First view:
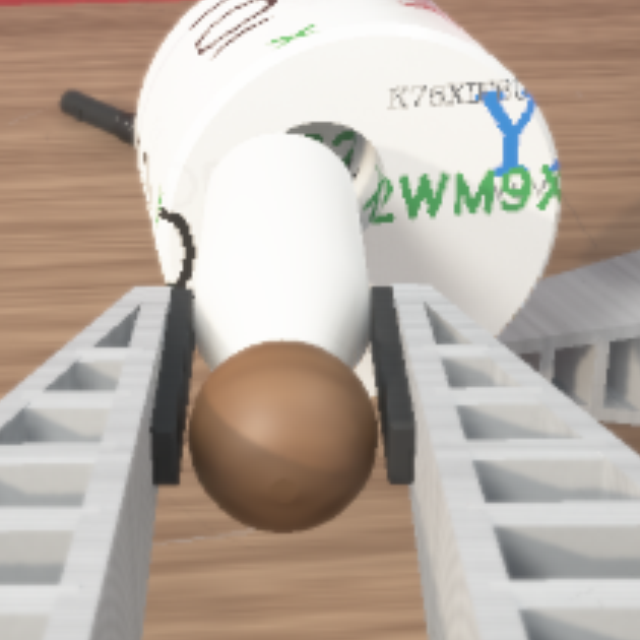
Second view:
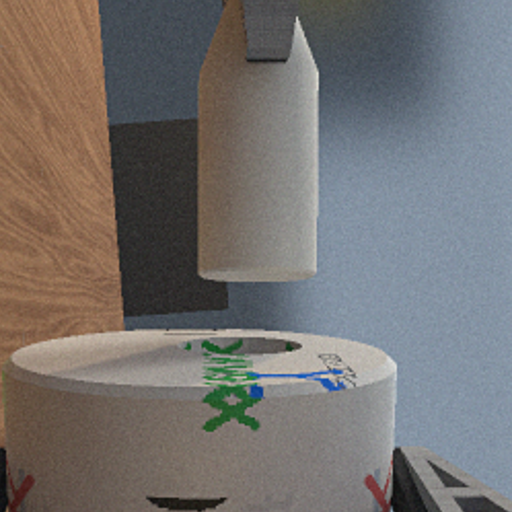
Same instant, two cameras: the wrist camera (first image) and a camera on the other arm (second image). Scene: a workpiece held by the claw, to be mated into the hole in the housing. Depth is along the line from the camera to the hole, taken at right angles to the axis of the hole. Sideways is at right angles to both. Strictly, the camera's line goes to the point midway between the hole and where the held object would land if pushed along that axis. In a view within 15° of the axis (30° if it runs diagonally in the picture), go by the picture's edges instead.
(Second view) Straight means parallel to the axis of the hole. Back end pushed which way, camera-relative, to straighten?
Toward the camera.
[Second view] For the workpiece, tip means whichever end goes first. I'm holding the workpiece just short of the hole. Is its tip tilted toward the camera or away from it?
Toward the camera.
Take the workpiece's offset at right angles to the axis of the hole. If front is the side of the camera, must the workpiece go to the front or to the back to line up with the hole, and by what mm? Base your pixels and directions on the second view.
To the front, 7.4 mm.
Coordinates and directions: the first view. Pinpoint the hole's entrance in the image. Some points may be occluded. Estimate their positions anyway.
[316, 188]
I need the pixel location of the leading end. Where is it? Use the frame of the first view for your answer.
[281, 202]
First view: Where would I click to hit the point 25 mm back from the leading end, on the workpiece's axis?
[281, 284]
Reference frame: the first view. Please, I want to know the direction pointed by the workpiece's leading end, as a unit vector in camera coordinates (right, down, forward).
[-0.01, -0.38, 0.92]
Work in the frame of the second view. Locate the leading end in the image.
[257, 276]
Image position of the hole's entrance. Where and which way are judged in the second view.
[239, 345]
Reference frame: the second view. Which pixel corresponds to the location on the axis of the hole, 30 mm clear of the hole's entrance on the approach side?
[241, 160]
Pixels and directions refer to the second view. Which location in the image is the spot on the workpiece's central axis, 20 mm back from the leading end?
[257, 160]
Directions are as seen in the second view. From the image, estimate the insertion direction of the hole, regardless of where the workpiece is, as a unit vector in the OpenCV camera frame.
[0.00, 0.98, 0.20]
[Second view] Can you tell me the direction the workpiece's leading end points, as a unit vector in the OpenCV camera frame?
[-0.01, 1.00, 0.02]
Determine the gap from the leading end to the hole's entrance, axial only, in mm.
11.0
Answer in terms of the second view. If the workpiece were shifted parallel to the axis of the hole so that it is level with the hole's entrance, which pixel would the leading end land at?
[256, 339]
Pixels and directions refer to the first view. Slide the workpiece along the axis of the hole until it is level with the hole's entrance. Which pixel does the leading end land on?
[267, 172]
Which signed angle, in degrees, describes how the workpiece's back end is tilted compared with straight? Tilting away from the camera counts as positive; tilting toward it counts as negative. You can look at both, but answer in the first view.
-4°
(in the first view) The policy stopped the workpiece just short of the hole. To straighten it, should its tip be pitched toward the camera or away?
Its tip should be pitched toward the camera.
